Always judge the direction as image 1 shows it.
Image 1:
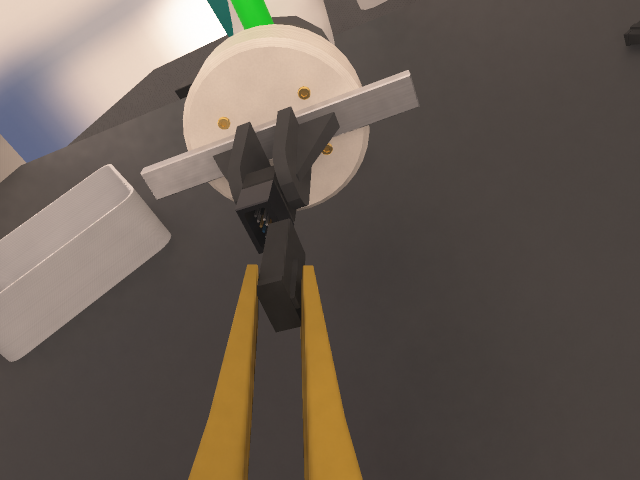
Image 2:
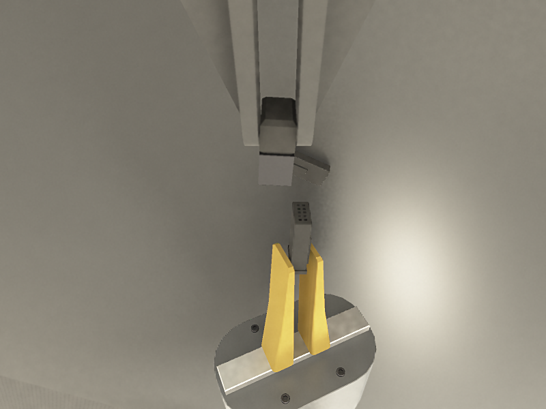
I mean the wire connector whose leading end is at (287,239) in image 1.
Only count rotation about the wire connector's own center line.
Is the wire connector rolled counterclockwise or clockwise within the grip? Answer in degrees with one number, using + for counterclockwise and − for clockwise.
+22

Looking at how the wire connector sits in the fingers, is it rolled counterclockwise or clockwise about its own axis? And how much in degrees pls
22° counterclockwise
